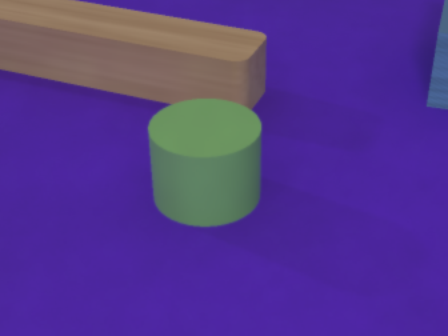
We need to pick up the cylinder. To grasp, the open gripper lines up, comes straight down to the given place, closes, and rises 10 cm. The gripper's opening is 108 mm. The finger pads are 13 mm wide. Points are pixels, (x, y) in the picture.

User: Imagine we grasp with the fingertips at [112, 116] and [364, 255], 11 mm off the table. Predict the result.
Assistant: It's held firmly, and lifts cleanly.
